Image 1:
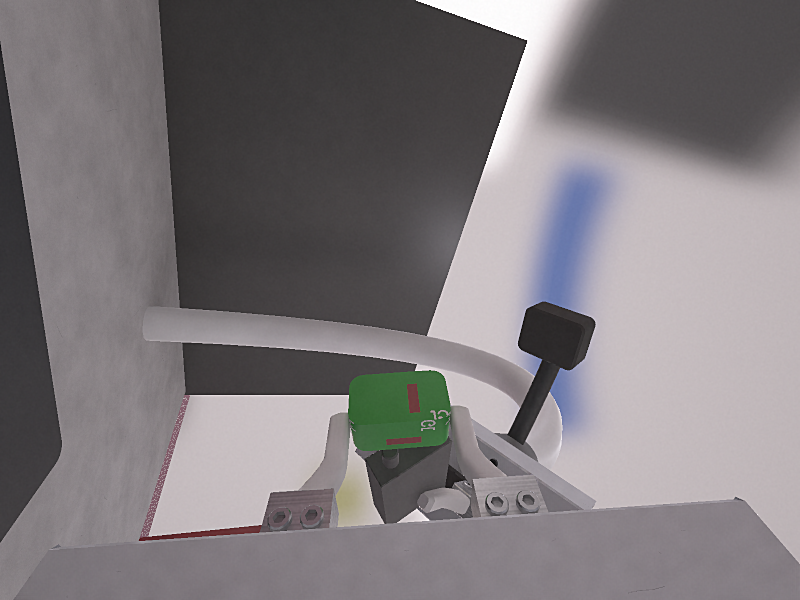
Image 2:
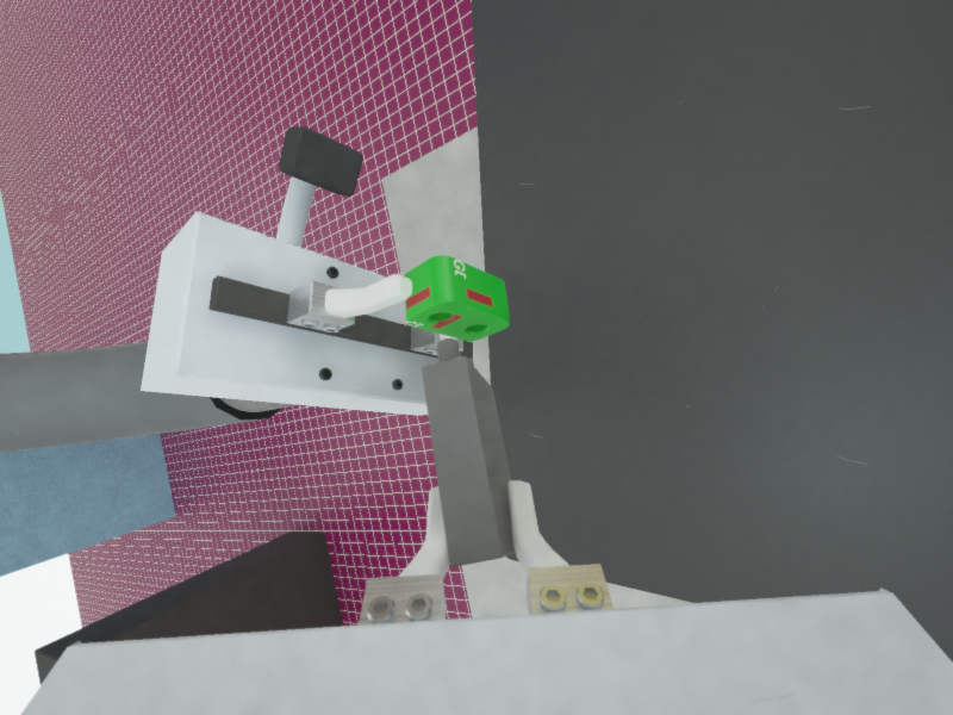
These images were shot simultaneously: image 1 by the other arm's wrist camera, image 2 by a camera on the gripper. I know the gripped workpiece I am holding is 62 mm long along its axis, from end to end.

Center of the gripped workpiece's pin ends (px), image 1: [408, 438]
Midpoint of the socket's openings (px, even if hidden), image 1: [399, 423]
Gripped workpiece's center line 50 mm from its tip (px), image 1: [409, 487]
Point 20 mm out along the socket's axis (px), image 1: [401, 452]
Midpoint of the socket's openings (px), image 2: [459, 324]
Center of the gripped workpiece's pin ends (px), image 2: [455, 351]
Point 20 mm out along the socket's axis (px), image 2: [465, 381]
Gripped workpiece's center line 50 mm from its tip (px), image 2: [483, 511]
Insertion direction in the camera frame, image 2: [-0.11, -0.95, 0.30]
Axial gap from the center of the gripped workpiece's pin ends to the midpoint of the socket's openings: 10.3 mm
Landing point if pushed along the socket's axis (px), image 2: [452, 322]
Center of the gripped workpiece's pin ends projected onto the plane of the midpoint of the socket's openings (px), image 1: [408, 423]
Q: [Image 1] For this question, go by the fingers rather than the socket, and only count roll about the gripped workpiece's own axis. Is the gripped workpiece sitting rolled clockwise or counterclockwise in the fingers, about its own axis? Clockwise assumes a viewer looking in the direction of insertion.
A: Counterclockwise
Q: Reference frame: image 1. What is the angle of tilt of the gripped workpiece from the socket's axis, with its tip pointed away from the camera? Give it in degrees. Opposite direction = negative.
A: -6
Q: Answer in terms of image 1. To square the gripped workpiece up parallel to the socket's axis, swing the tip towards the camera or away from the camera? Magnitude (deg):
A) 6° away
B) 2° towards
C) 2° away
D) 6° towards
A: A
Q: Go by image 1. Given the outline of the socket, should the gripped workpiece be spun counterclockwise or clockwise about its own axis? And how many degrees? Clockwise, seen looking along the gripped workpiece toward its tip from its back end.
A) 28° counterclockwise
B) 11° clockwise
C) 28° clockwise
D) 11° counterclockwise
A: A
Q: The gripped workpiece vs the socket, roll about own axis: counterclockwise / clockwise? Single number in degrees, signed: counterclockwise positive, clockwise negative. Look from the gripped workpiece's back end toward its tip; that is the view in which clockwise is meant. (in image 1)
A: -28
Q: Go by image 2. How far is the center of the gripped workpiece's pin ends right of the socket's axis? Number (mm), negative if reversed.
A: -2.3
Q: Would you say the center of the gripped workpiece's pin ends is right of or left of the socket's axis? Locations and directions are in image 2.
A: Left
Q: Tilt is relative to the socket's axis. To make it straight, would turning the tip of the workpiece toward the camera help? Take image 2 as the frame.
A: Yes
